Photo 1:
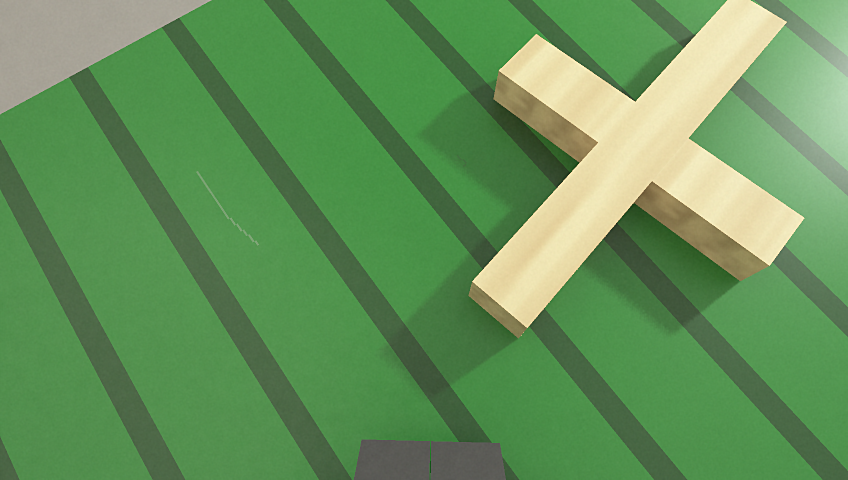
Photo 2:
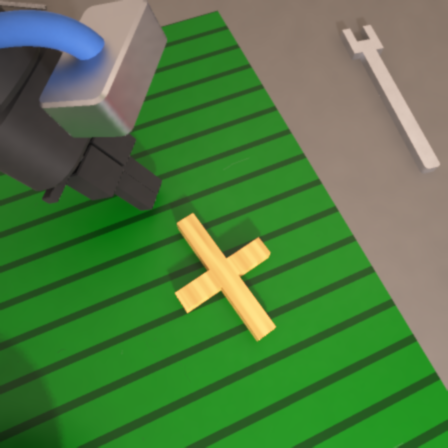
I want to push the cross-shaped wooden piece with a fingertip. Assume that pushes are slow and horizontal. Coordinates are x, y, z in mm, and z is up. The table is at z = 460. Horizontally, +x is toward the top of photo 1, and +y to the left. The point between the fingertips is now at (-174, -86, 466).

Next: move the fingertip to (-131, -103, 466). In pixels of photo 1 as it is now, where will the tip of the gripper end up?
(506, 249)

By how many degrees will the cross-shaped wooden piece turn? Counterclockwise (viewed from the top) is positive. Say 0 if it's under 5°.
-10
